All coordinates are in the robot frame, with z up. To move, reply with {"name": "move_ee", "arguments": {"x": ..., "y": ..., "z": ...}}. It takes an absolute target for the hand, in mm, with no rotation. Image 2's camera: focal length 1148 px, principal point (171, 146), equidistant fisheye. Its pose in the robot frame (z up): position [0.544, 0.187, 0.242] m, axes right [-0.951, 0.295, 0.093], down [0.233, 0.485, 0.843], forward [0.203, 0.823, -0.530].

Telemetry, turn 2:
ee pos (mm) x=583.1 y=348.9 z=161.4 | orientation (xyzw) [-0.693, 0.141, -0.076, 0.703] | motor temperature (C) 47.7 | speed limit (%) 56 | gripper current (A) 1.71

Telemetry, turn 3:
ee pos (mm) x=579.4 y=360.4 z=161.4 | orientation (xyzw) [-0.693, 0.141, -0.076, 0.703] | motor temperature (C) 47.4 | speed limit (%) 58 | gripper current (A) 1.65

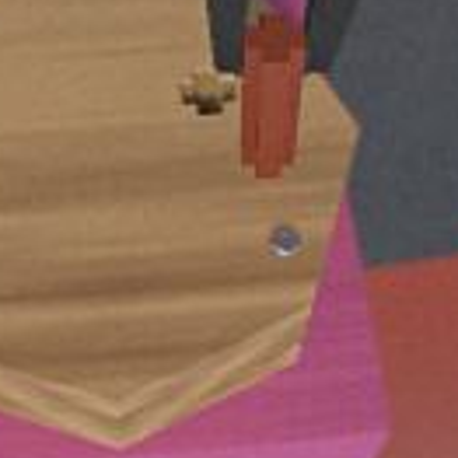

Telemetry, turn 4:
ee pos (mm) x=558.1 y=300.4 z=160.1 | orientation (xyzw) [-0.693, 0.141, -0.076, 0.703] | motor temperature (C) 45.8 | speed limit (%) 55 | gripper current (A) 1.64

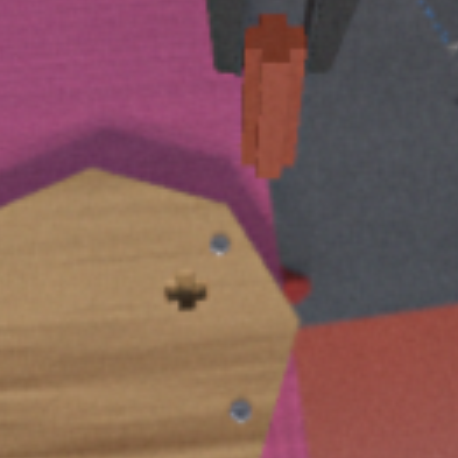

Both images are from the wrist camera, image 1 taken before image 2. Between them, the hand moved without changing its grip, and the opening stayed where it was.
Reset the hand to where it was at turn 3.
{"name": "move_ee", "arguments": {"x": 579.4, "y": 360.4, "z": 161.4}}

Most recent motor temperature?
45.8 C
